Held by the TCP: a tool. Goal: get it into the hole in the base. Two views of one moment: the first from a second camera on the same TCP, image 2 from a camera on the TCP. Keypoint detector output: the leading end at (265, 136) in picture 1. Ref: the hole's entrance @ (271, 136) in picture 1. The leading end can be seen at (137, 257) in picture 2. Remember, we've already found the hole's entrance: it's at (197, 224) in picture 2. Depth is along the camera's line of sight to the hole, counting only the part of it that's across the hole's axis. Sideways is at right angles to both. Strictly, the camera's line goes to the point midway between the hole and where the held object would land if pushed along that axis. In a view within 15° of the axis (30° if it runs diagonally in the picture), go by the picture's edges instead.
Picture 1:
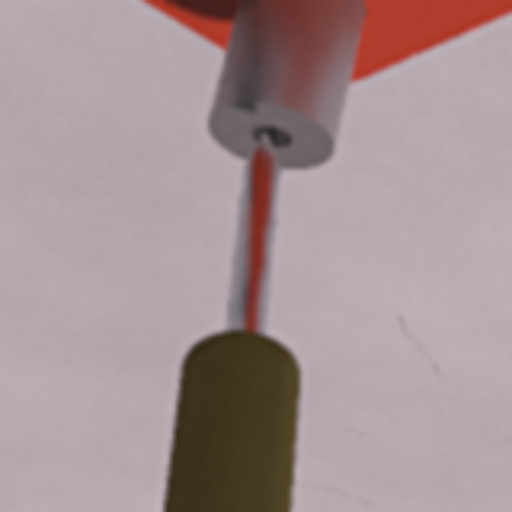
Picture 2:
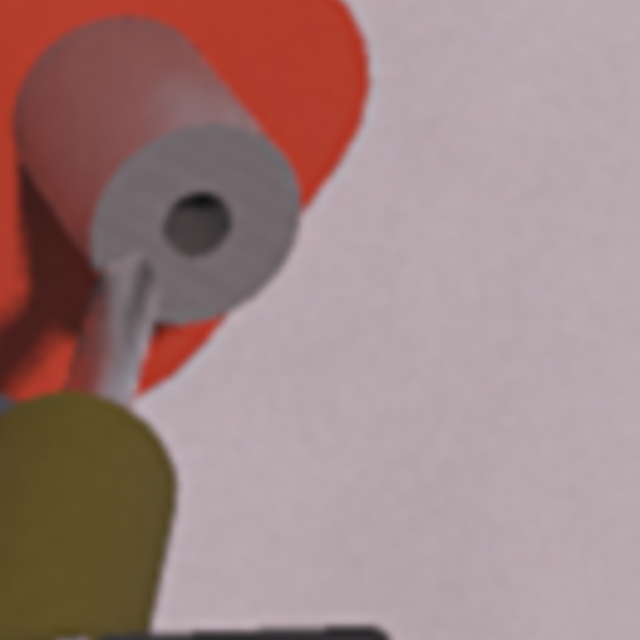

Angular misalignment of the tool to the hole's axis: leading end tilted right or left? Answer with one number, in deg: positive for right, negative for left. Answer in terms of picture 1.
-5

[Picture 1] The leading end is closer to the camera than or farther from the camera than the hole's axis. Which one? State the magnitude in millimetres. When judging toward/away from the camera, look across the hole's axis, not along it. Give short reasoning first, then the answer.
Picture 1: leading end at (265, 136), hole at (271, 136)
Picture 2: leading end at (137, 257), hole at (197, 224)
Let g be the gap along the axis, d the offset away from picture 1's camera, and s the offset to the right in picture 1
s ≈ -0.5 mm
In picture 1 it looks 0.1 mm out along the axis: 0.88 g + 0.48 d = 0.1
In picture 2 it looks -3.1 mm across the axis (right is positive): 0.79 d + 0.62 s = -3.1
Solving: g = 2.0 mm, d = -3.5 mm
Answer: Closer, 3.5 mm

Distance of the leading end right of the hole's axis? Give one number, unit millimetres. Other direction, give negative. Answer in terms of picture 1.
-0.5

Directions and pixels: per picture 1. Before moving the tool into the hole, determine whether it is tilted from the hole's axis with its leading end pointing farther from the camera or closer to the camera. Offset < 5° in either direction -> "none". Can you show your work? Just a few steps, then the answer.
If it were straight, the tool would be seen about 61° from end-on
It's seen about 38° from end-on
Its back end leans 61 - 38 = 23° closer to the camera, so its leading end points farther from the camera
Answer: Farther
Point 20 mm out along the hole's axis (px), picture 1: (217, 361)
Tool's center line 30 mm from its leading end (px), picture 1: (238, 404)
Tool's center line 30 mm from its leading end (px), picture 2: (62, 521)
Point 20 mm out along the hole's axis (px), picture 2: (346, 424)
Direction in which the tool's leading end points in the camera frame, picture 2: [-0.03, -0.29, 0.96]
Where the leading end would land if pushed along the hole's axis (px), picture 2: (123, 237)
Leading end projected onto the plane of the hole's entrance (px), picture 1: (270, 114)

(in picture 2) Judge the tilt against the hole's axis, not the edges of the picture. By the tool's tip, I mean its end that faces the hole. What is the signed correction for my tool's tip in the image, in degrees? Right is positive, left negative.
-15°

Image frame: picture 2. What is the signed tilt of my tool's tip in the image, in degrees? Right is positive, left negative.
15°
